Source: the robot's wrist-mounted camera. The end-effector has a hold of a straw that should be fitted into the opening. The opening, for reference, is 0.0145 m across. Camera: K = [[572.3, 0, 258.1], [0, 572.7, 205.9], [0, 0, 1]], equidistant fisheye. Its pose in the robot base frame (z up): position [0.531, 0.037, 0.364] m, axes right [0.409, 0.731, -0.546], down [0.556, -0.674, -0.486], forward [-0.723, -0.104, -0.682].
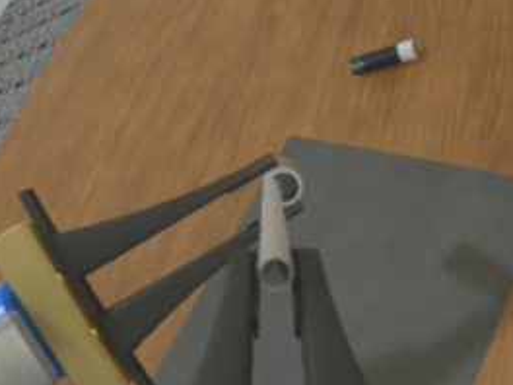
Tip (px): (271, 186)
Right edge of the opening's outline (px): (298, 187)
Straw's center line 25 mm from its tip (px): (271, 193)
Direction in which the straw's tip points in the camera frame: [0.02, -0.16, 0.99]
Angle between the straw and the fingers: 16°
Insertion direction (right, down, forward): [0.02, -0.13, 0.99]

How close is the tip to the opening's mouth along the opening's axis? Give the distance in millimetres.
Hard to tell when looking along the axis: roughly 0 to 14 mm. A look from the side would settle it.
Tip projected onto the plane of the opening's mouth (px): (271, 185)
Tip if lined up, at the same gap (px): (283, 187)

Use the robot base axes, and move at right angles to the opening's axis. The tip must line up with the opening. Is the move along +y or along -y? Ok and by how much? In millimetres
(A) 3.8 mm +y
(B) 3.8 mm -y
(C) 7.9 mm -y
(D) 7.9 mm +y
A

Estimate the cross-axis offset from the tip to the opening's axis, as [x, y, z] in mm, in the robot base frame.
[2.7, 3.8, -3.4]

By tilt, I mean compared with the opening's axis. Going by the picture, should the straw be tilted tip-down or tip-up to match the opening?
tip-down

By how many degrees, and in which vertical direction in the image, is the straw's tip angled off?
2° up

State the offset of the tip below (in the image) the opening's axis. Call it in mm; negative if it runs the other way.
-0.6

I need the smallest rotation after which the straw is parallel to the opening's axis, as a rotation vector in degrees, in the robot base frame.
[-1, -1, 1]
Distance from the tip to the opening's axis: 5.8 mm
